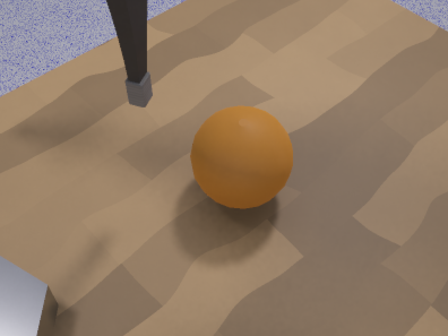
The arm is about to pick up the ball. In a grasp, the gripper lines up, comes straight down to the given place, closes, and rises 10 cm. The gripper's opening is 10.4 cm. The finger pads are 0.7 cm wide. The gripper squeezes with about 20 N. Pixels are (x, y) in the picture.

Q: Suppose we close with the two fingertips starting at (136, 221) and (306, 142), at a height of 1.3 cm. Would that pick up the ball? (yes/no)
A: yes
